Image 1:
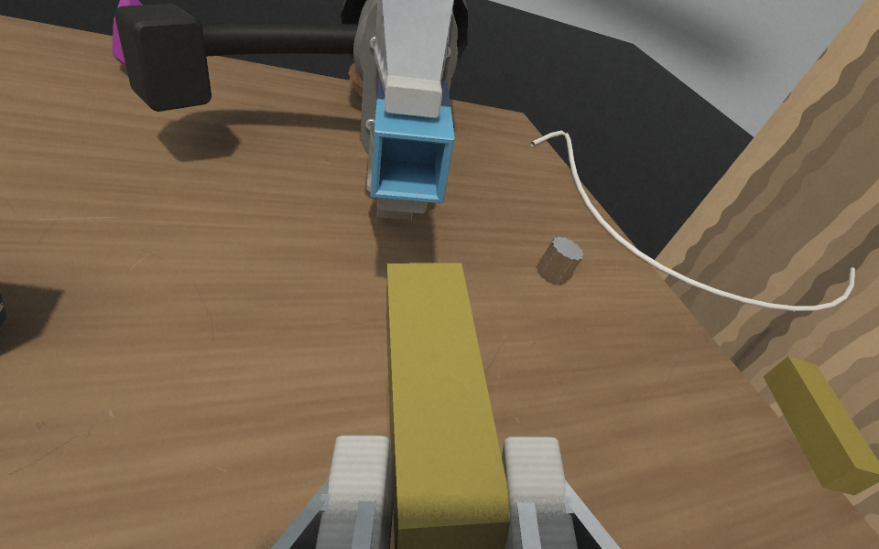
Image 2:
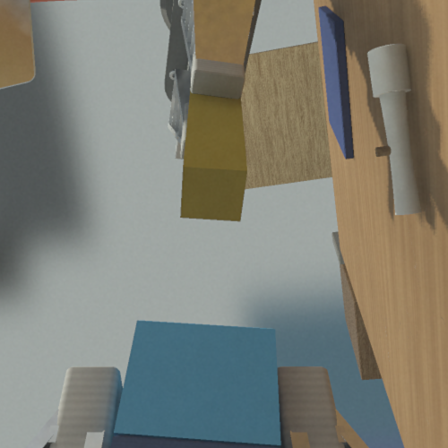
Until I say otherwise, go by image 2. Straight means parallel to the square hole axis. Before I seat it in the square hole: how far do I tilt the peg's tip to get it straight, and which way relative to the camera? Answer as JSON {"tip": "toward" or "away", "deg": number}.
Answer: {"tip": "away", "deg": 3}

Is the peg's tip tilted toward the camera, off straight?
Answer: Yes.

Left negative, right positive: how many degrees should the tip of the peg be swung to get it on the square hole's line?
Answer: -3°

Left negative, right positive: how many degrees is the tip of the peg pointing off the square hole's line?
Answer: 3°

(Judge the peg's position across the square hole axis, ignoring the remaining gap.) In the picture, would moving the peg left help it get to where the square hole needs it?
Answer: No

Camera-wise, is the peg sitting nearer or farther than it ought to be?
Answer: farther

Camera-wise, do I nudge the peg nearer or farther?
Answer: nearer
